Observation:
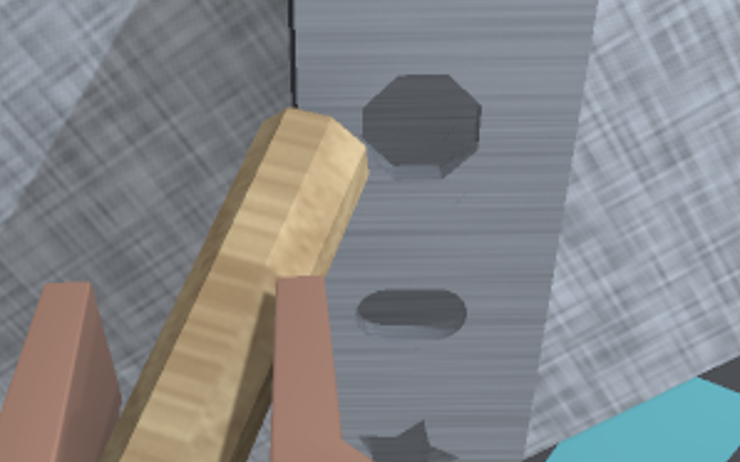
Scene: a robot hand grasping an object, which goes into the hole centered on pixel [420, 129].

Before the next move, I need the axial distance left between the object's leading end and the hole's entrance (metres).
0.009
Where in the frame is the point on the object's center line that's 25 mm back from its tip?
(252, 287)
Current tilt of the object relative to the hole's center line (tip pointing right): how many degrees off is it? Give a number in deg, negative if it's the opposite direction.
22
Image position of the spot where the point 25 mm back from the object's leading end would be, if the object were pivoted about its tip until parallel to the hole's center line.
(316, 246)
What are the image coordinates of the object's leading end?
(317, 145)
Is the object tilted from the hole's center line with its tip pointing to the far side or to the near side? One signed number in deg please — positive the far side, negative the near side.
-22
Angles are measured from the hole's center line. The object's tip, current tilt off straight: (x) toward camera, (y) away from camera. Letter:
x
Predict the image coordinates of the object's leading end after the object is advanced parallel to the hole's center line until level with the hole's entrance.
(317, 115)
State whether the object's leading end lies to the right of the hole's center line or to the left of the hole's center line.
Left
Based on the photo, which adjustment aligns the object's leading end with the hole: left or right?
Right
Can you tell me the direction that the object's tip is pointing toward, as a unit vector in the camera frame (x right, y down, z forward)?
[0.35, -0.86, 0.36]
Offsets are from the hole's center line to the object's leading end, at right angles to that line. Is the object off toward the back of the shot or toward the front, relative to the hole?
Toward the front
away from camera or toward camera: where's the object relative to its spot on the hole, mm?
toward camera, 4 mm
